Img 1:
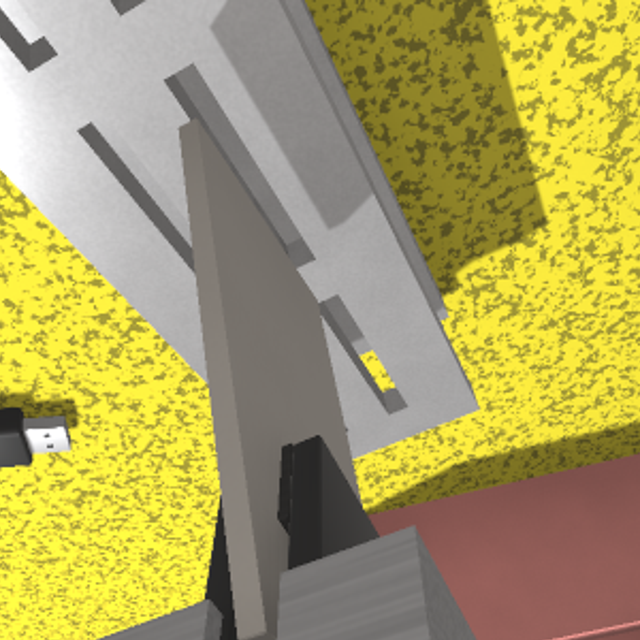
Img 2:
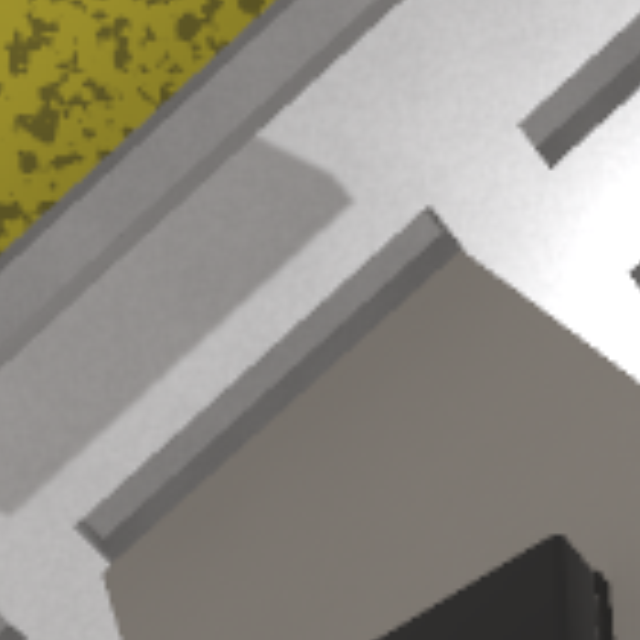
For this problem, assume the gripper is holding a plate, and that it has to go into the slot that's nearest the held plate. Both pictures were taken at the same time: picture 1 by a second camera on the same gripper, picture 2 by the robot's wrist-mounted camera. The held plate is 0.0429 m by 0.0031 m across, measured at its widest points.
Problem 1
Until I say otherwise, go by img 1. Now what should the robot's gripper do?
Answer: It's lined up and straight, so slide it straight in.
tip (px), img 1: (256, 224)
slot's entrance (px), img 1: (249, 180)
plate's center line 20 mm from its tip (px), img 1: (271, 310)
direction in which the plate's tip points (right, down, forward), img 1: [-0.15, -0.85, 0.51]
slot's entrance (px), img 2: (268, 387)
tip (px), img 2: (290, 424)
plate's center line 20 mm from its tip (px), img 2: (340, 498)
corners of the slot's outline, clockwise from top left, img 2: (72, 527), (429, 204), (463, 247), (112, 564)
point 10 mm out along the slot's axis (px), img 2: (289, 417)
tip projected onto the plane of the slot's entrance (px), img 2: (266, 389)
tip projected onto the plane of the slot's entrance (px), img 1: (248, 179)
